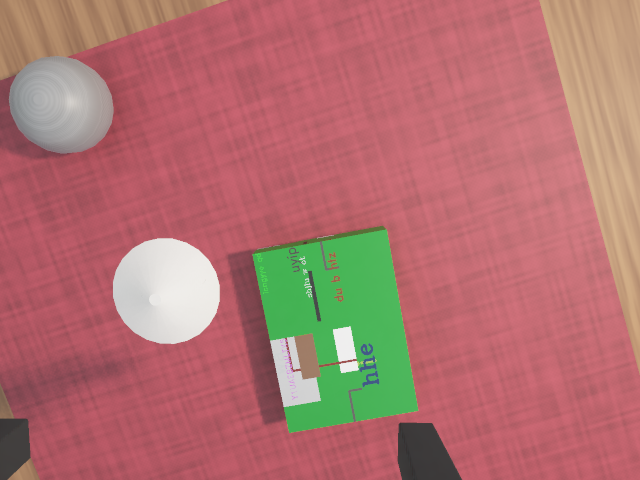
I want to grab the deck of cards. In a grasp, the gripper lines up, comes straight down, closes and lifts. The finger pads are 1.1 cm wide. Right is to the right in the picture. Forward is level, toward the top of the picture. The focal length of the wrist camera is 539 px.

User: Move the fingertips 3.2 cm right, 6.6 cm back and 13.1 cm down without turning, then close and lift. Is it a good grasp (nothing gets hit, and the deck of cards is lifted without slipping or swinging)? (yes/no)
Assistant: no
